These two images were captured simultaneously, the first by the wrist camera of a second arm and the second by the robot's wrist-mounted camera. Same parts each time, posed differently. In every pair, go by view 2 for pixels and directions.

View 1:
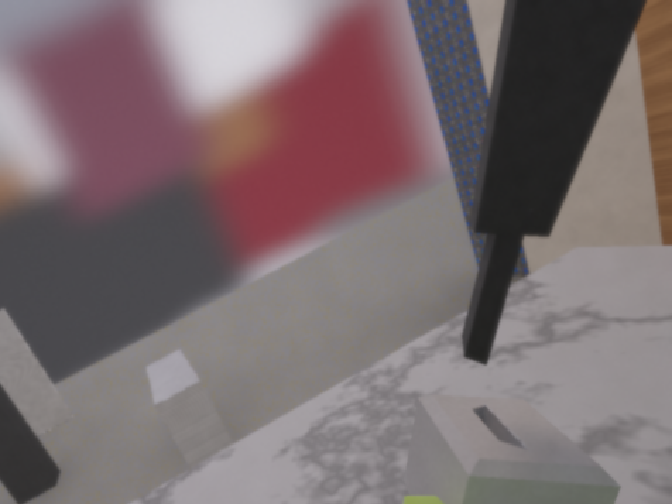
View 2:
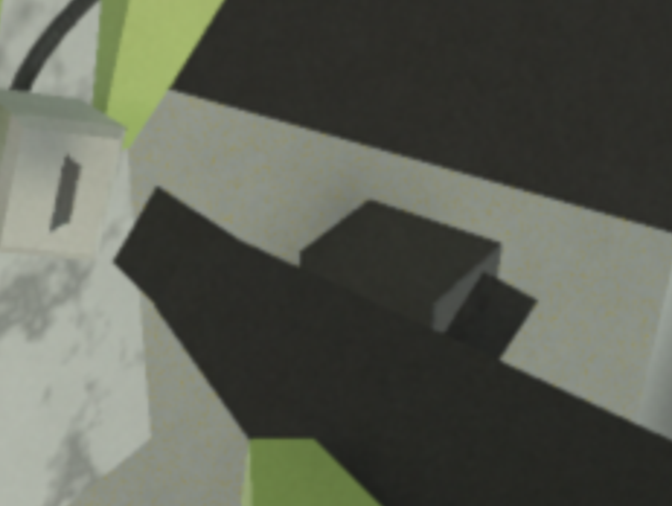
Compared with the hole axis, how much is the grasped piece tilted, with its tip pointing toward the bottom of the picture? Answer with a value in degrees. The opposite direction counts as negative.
2

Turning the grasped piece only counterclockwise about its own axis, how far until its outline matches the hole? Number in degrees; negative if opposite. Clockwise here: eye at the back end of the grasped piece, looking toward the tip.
19

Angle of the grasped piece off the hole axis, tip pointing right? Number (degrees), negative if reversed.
1

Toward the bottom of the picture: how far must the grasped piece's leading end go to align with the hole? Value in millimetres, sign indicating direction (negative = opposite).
-1

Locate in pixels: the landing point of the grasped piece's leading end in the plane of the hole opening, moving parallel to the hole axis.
(103, 195)

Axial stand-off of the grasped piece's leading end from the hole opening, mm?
13 mm

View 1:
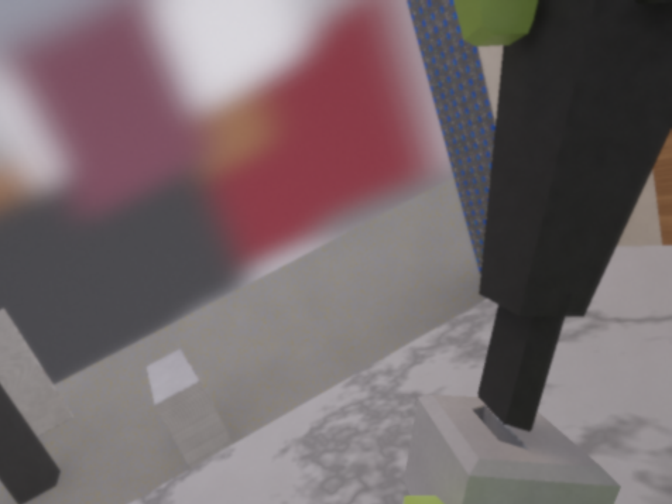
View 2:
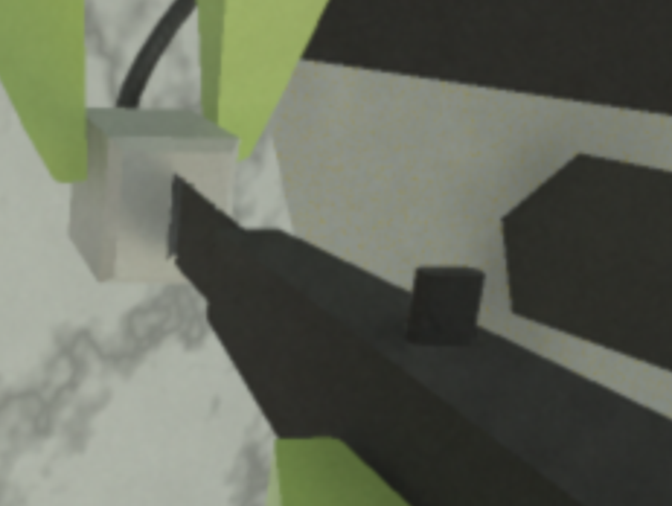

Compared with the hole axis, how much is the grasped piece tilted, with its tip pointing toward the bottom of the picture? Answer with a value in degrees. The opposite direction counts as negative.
0

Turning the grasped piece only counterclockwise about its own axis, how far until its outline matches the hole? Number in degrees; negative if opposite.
0

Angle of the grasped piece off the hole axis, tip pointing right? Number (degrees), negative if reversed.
0

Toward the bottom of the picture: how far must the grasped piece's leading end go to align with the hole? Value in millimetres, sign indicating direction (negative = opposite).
0

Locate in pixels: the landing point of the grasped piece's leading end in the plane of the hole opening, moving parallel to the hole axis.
(180, 216)

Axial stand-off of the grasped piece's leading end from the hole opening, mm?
3 mm
